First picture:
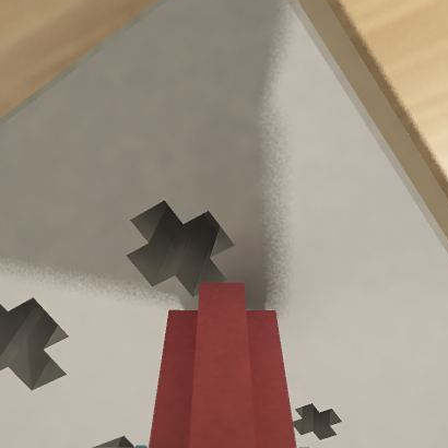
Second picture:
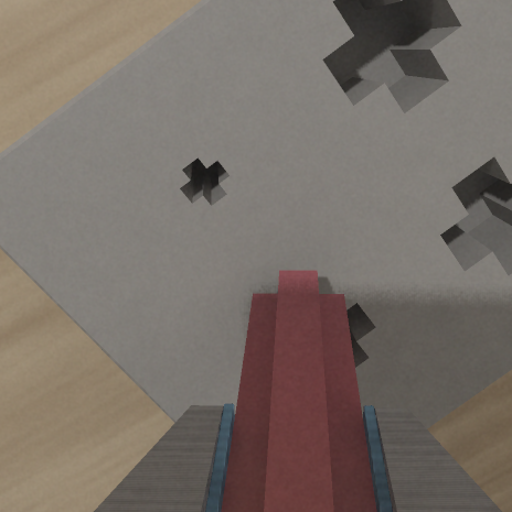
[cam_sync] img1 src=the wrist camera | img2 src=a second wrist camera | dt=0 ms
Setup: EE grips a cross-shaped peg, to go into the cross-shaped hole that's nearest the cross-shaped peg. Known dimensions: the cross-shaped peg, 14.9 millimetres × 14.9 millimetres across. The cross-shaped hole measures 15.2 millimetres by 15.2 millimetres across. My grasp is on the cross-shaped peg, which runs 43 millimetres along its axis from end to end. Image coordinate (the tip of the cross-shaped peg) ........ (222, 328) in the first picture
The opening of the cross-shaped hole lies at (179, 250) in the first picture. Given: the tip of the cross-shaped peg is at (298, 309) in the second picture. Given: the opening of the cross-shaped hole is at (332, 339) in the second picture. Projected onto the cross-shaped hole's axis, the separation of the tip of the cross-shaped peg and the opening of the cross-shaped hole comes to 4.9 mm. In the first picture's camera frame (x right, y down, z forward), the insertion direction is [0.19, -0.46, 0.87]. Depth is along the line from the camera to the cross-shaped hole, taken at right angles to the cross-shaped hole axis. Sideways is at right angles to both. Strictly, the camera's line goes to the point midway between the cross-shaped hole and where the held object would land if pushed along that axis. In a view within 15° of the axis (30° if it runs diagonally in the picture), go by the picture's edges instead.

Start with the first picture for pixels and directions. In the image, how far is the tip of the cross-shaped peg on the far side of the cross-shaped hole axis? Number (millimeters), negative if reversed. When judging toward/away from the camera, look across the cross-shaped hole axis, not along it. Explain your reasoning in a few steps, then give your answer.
The first picture: tip at (222, 328), cross-shaped hole at (179, 250)
The second picture: tip at (298, 309), cross-shaped hole at (332, 339)
Let g be the gap along the axis, d the offset away from the first picture's camera, and s the offset to the right in the first picture
s ≈ 9.2 mm
In the first picture it looks 7.9 mm out along the axis: 0.59 g + 0.8 d - 0.07 s = 7.9
In the second picture it looks -6.5 mm out along the axis: 0.56 g - 0.67 d - 0.5 s = -6.5
Solving: g = 5.0 mm, d = 7.0 mm
So: 7.0

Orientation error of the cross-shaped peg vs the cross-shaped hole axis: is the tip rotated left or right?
left

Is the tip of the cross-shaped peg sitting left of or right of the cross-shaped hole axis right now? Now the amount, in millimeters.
right, 9.2 mm

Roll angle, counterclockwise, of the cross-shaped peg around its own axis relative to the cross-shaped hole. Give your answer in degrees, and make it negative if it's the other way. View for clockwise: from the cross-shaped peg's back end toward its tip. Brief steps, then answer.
Across its tip, its midline runs from (169, 328) to (275, 329)
Matched to the cross-shaped hole, that would run from (179, 353) to (266, 303)
So it's rolled about 35° clockwise
So: -35

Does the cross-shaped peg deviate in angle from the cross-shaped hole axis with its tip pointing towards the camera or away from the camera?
away

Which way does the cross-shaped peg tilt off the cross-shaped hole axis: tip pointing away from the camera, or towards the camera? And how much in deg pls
away, 9°
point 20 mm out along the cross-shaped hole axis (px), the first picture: (139, 346)
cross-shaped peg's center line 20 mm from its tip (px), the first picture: (222, 433)
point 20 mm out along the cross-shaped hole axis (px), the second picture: (364, 414)
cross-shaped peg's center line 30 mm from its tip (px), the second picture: (298, 467)
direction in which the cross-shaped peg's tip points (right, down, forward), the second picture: [0.03, -0.36, 0.93]
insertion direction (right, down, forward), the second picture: [-0.13, -0.24, 0.96]
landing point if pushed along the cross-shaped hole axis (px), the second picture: (293, 295)
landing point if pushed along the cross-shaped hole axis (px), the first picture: (227, 307)

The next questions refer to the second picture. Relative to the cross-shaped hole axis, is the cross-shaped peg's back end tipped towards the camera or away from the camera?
away

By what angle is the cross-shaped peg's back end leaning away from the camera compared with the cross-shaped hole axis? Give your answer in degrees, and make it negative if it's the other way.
3
